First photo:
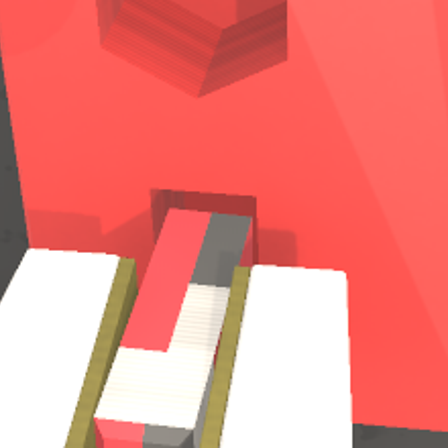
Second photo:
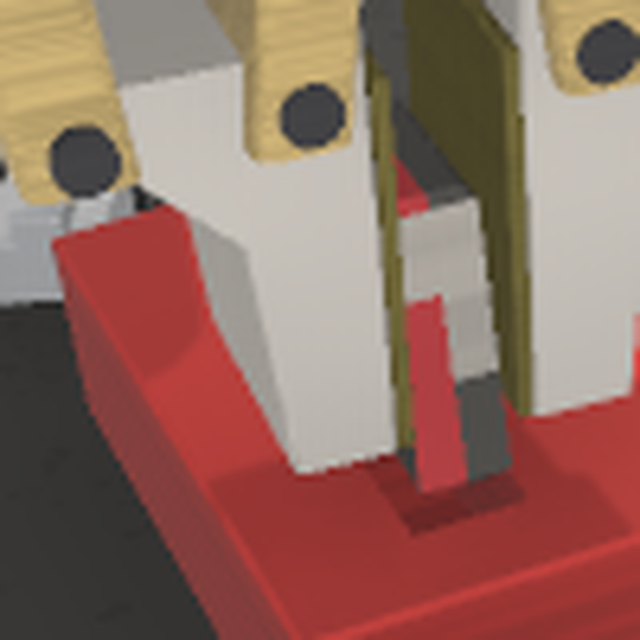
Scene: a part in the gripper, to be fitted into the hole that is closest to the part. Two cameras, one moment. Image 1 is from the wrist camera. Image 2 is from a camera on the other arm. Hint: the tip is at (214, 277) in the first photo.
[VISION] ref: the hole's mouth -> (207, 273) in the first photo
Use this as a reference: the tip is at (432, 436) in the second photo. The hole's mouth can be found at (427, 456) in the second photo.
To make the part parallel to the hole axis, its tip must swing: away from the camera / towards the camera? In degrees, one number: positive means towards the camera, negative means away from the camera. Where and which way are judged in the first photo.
0

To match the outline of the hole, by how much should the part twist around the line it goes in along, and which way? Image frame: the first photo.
Anticlockwise, 2°.

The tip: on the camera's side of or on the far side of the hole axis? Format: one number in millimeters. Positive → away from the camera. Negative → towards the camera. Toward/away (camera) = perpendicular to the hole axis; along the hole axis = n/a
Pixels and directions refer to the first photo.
-0.9

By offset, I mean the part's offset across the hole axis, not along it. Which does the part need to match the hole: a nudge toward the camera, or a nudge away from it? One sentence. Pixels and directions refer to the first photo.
It needs a nudge away from the camera.

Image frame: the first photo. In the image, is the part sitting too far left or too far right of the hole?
Right

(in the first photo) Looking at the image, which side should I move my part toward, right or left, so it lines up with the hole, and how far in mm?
Left, 0.6 mm
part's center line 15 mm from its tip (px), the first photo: (175, 407)
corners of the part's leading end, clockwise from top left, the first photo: (182, 210), (243, 217), (244, 341), (186, 334)
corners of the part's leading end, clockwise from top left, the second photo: (369, 400), (434, 381), (498, 474), (430, 494)
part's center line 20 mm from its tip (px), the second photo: (399, 209)
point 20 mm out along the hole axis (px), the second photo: (393, 231)
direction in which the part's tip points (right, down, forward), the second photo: [0.09, 0.77, 0.63]
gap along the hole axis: 1.2 mm
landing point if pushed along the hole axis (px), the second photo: (434, 449)
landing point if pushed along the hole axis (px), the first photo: (216, 268)

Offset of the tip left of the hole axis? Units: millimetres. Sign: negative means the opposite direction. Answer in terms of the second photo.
-0.6

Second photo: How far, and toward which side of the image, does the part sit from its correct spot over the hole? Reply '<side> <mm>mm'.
right 0.6mm
